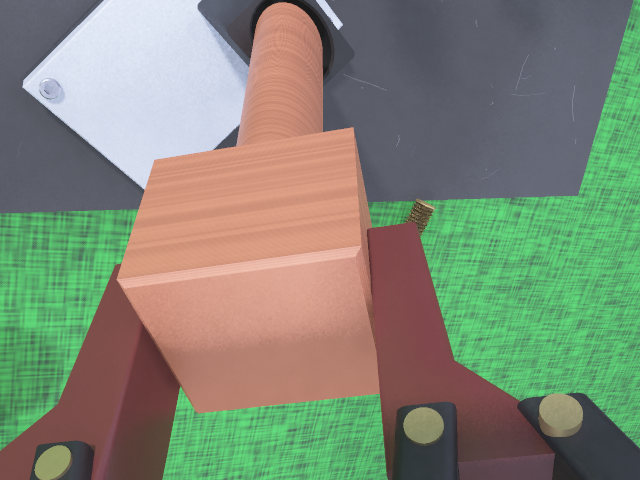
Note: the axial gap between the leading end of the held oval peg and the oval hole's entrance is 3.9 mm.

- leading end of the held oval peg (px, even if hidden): (289, 46)
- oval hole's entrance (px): (293, 42)
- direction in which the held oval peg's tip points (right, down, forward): [0.00, -0.68, 0.73]
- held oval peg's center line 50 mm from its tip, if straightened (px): (363, 95)
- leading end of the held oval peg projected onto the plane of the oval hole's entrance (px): (284, 43)
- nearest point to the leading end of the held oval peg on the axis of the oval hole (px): (297, 45)
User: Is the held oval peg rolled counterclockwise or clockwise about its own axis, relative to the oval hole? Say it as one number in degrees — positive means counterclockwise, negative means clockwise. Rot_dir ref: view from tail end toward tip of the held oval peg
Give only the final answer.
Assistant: -25
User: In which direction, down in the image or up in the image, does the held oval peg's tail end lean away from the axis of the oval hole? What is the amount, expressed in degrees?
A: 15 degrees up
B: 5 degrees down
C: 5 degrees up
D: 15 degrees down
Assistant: D
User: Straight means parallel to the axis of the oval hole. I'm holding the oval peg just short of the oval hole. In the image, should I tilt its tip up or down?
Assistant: Down
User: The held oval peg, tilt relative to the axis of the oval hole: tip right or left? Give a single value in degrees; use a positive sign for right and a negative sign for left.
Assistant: 19
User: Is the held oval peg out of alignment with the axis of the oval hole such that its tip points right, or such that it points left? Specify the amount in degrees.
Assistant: right, 19 degrees
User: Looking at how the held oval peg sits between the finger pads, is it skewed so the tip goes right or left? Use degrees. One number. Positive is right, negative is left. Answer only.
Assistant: 0
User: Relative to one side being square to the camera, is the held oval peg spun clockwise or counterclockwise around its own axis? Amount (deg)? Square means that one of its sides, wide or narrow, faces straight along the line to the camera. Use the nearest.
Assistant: counterclockwise, 17 degrees
